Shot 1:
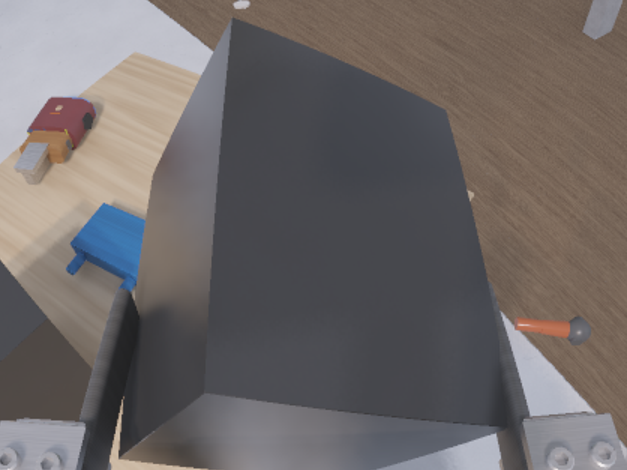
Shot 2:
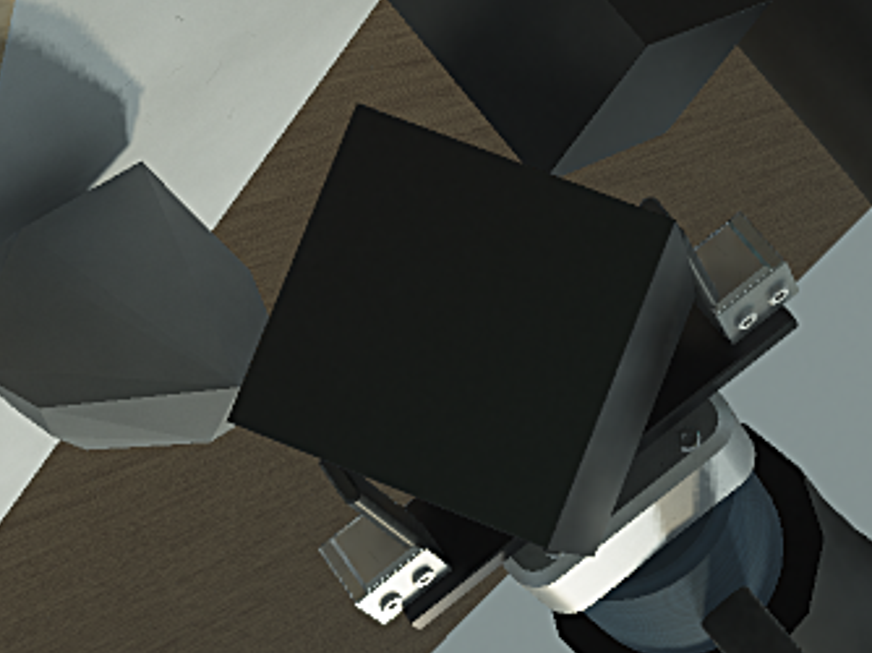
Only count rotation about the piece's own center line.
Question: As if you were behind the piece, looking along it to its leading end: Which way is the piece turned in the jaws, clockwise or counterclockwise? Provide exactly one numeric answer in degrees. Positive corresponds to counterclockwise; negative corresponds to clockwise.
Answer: -30.2

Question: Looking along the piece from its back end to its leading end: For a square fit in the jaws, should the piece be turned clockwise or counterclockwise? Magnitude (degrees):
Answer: counterclockwise, 30.2°

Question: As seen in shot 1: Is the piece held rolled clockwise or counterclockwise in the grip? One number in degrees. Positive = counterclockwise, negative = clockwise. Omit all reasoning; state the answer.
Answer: -30.2

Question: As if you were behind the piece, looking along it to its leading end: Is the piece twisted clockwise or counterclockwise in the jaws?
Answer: clockwise

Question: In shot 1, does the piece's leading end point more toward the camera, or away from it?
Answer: away
